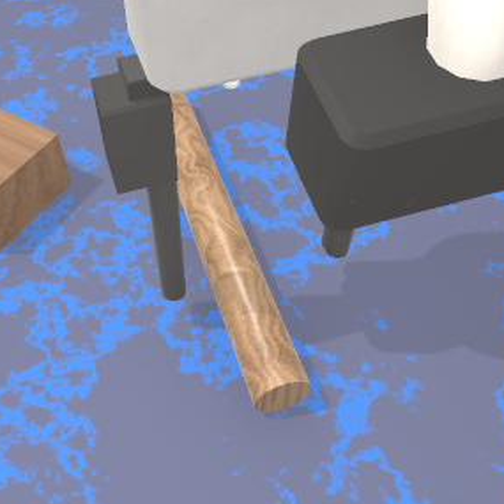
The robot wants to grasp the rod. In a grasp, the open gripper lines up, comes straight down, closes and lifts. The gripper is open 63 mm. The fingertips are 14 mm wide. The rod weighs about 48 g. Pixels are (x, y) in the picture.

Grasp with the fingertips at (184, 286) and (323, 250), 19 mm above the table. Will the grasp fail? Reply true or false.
true
